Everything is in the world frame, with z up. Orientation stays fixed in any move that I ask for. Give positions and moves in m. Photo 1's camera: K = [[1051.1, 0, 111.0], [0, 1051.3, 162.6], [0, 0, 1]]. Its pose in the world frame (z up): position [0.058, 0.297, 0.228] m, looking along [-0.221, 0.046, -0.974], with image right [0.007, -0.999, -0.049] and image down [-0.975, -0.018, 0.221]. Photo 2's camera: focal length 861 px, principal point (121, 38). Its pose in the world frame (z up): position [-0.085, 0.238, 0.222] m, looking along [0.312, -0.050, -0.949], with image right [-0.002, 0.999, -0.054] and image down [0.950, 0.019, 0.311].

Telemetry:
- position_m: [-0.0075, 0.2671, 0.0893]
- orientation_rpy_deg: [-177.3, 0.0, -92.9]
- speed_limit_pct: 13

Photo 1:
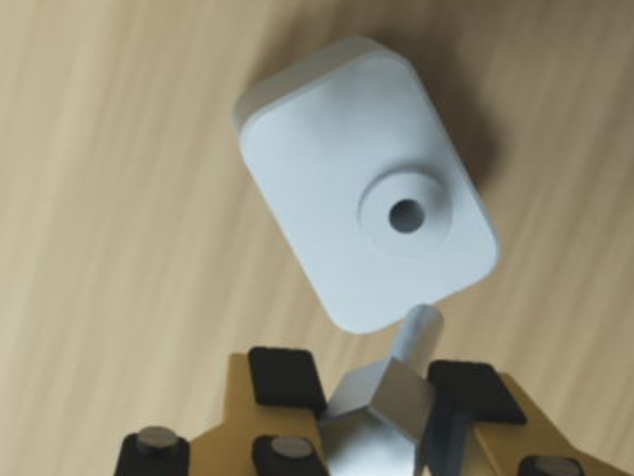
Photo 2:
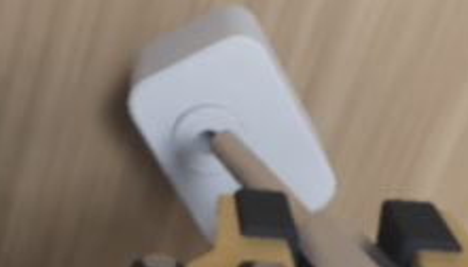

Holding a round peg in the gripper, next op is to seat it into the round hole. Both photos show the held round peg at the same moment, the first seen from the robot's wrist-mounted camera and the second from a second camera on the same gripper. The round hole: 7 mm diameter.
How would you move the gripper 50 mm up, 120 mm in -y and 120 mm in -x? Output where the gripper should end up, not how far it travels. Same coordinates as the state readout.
[-0.1275, 0.1471, 0.1393]
